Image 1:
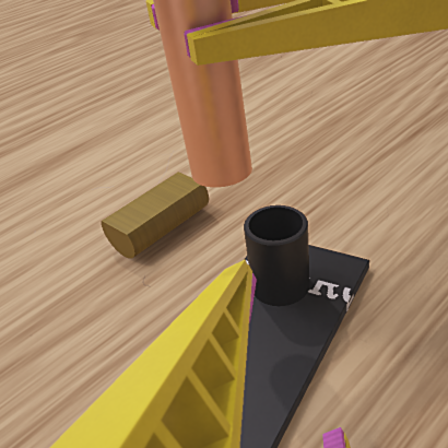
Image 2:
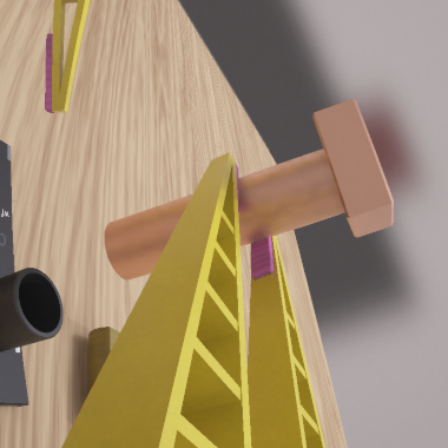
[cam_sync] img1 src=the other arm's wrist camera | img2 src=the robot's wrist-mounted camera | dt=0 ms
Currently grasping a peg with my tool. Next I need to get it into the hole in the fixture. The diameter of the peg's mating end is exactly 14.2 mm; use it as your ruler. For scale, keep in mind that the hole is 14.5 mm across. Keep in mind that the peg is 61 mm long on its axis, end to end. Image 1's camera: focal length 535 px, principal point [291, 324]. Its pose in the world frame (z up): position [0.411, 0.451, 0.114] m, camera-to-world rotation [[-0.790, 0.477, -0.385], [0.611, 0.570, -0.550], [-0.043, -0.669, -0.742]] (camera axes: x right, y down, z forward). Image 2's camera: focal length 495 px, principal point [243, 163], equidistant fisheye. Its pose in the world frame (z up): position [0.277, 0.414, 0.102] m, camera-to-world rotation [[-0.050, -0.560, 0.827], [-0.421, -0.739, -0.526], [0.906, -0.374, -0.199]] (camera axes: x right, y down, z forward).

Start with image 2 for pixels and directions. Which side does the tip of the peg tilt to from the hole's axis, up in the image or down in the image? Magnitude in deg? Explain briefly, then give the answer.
Tip at [120, 250]
50 mm back along its center line: [328, 182]
If it were straight, that would be at [324, 171]
The difference has a component of 12.0 px down in the image
At about 4.79 px/mm, that's 12.0 / 4.79 = 2.5 mm
Its back end leans asin(2.5 / 50) = 3° that way, so its tip points up in the image
=> up, 3°

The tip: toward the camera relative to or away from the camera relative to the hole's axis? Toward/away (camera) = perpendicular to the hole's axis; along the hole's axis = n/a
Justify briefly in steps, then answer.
Image 2: tip at [120, 250], hole at [40, 302]
Image 1: tip at [222, 171], hole at [275, 223]
Let g be the gap along the axis, d the offset away from image 2's camera, and s the offset downward in image 2
s ≈ -5.0 mm
In image 2 it looks 21.8 mm out along the axis: 0.77 g + 0.63 d + 0.02 s = 21.8
In image 1 it looks -11.5 mm across the axis (right is positive): -1.0 d + 0.08 s = -11.5
Solving: g = 19.4 mm, d = 11.1 mm
=> away

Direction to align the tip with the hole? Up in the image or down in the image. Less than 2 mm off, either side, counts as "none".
down

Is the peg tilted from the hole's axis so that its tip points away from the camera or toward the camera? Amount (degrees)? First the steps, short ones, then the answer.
If it were straight, the peg would be seen about 62° from end-on
It's seen about 63° from end-on
Its back end leans 63 - 62 = 1° away from the camera, so its tip points toward the camera
=> toward, 1°
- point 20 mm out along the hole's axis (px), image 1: [270, 155]
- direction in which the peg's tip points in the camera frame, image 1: [0.07, 0.70, 0.71]
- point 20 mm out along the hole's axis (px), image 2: [108, 279]
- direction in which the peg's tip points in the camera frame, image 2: [-0.93, 0.33, 0.18]
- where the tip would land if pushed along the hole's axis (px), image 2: [59, 273]
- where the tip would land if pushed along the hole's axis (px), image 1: [232, 236]

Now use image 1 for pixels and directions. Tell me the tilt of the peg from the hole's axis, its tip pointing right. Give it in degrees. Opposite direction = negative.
1
